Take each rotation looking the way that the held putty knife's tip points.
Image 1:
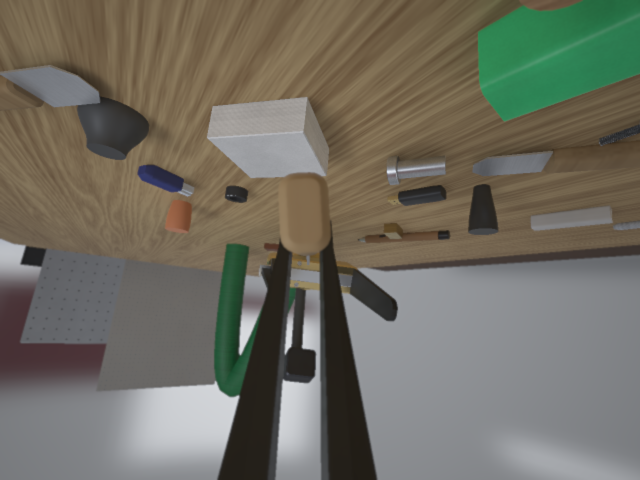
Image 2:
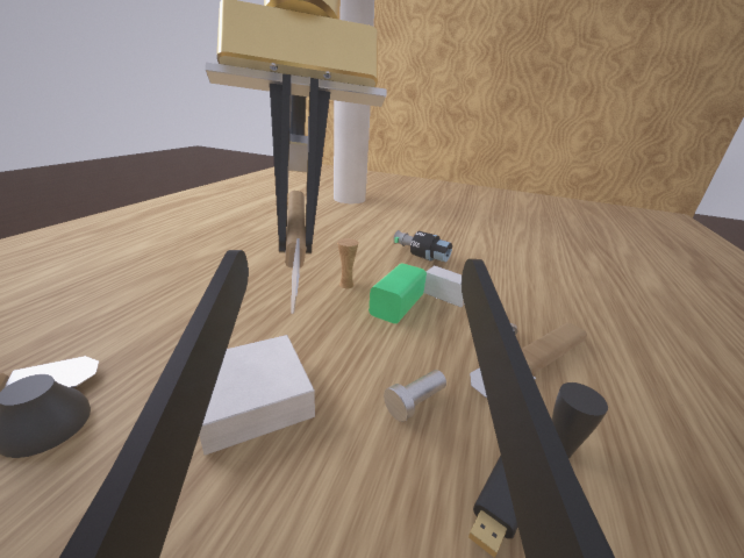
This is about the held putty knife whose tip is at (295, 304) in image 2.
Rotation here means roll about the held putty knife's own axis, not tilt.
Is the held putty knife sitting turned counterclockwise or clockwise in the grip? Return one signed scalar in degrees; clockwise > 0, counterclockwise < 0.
-4.9
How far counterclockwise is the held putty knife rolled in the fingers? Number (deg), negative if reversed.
4.9
